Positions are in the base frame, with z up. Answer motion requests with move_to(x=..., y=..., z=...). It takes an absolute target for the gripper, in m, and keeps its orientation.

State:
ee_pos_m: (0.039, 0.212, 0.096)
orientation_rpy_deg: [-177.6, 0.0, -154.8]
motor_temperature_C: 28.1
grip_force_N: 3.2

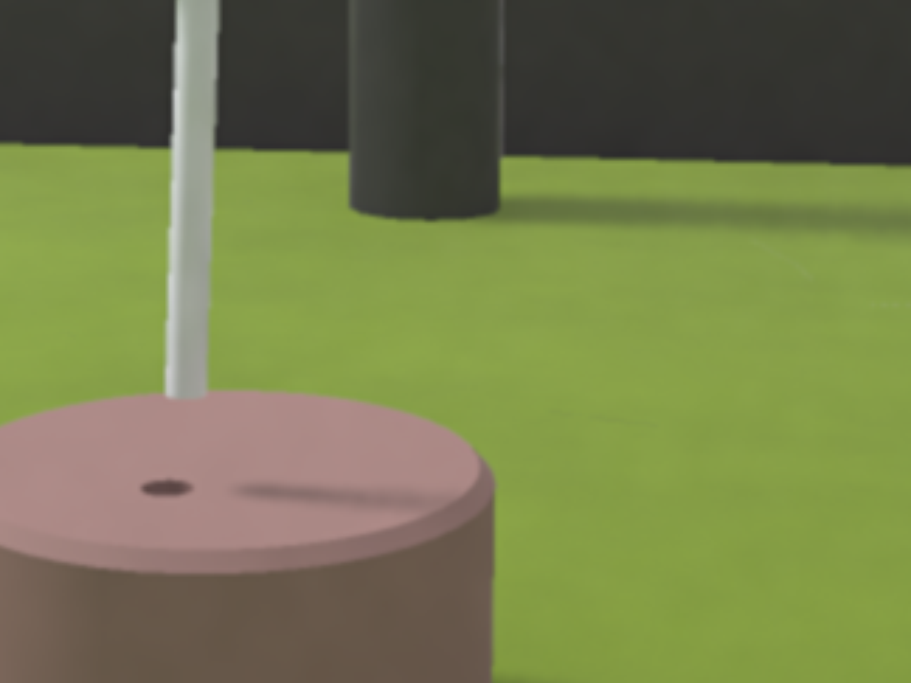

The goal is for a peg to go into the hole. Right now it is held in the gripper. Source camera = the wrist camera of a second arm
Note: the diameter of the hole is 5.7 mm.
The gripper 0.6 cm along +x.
move_to(x=0.045, y=0.212, z=0.096)
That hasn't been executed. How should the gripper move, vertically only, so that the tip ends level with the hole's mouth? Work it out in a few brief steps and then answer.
Now at (0.039, 0.212, 0.096)
Move by (0.000, 0.000, -0.010)
x: 0.039 + 0.000 = 0.039
y: 0.212 + 0.000 = 0.212
z: 0.096 - 0.010 = 0.086
Answer: move_to(x=0.039, y=0.212, z=0.086)
